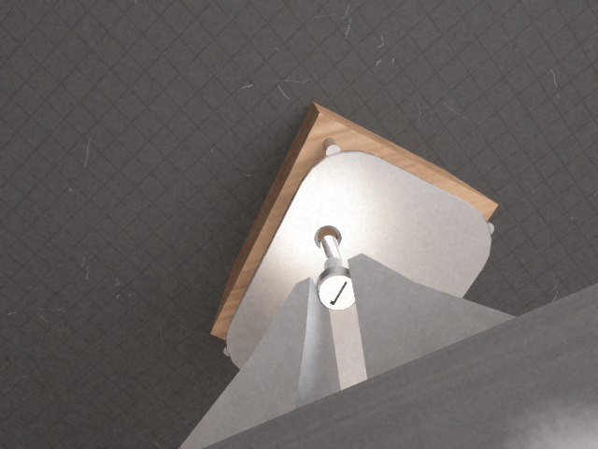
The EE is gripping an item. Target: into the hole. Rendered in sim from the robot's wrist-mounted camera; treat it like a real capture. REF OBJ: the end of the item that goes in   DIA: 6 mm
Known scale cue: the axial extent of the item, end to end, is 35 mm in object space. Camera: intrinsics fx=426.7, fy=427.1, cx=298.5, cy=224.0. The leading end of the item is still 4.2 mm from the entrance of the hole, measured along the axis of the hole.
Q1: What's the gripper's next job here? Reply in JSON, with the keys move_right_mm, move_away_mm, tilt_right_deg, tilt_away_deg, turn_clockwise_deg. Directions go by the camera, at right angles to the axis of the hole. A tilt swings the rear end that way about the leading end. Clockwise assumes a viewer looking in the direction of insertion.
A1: {"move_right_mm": 0.0, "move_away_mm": -0.1, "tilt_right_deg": 0, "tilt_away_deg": 0, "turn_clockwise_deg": 0}

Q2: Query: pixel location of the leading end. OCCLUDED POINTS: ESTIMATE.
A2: x=328, y=243

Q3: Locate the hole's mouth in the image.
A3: x=327, y=238

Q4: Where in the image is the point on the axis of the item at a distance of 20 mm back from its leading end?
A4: x=333, y=268

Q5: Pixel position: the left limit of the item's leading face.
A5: x=320, y=244

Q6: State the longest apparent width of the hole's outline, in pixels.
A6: 20

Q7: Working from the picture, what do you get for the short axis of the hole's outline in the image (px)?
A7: 19

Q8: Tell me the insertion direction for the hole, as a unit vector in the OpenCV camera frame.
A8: [-0.01, -0.33, 0.94]

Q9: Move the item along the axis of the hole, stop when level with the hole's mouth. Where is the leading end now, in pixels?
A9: x=327, y=238

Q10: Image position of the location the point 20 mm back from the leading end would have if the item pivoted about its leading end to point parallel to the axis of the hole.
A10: x=333, y=268
